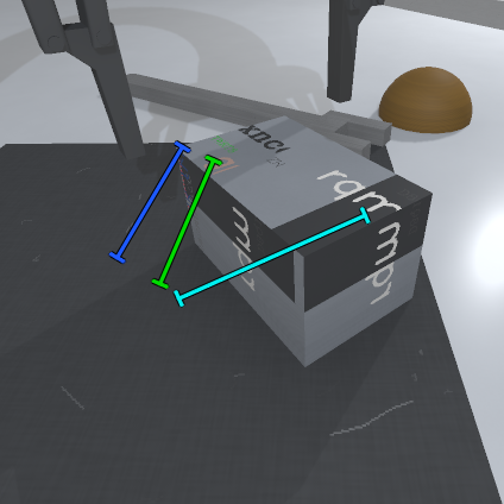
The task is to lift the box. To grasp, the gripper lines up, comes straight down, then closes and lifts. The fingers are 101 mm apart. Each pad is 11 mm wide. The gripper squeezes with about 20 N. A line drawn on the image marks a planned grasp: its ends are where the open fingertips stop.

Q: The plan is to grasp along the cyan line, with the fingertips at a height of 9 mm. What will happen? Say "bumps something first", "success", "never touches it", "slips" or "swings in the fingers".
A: success
